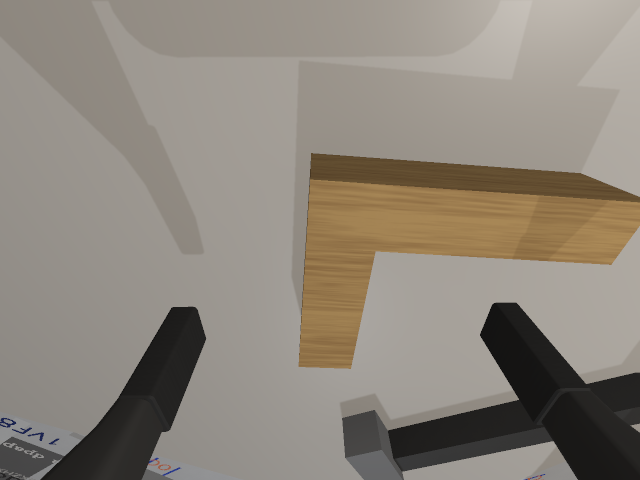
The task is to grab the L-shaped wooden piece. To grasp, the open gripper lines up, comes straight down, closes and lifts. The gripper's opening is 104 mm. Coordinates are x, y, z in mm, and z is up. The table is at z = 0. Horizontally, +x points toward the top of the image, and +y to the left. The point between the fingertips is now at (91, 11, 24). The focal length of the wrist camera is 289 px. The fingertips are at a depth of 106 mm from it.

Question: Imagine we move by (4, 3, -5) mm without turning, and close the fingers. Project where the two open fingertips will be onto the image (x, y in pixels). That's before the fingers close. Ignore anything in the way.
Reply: (197, 306) and (474, 302)

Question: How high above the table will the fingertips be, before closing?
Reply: 20 mm

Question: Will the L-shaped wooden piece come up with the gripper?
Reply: Yes.
